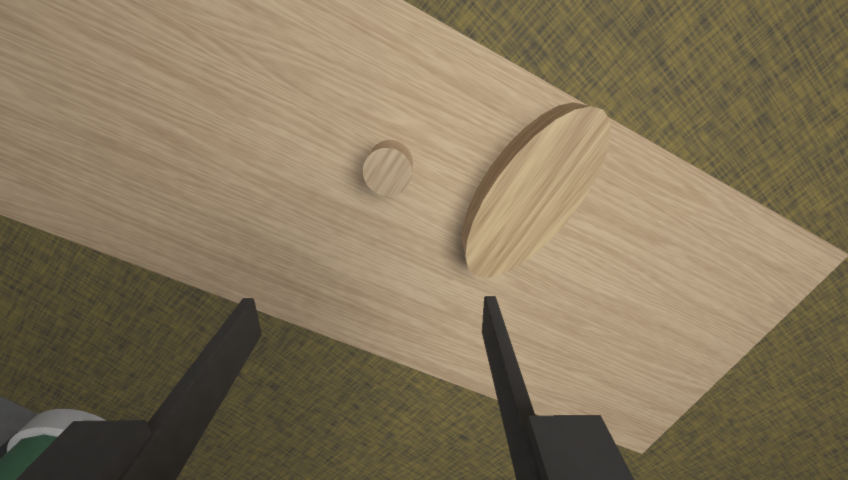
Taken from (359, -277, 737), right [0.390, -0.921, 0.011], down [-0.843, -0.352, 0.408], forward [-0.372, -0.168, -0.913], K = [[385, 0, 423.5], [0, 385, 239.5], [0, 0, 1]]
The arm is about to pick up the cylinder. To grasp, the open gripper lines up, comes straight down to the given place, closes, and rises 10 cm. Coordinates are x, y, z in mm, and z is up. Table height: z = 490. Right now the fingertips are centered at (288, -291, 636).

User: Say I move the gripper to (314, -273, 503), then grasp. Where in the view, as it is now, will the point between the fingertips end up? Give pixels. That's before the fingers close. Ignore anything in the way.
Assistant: (383, 141)

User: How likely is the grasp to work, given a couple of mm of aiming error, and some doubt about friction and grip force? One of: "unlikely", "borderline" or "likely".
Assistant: borderline
